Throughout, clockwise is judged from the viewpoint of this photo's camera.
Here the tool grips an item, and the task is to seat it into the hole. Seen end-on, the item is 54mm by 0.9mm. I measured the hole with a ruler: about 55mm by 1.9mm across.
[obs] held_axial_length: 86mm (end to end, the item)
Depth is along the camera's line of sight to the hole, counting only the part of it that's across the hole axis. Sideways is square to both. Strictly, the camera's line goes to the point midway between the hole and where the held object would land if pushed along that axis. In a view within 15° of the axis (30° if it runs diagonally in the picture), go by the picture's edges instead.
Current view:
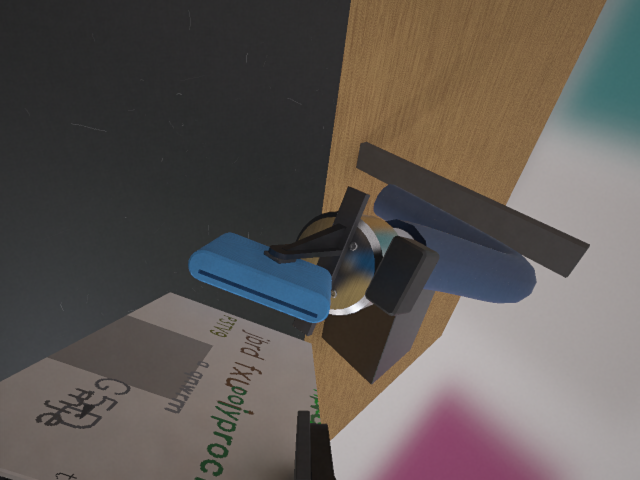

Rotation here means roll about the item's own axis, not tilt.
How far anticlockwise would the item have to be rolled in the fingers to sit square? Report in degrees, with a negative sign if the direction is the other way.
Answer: +18
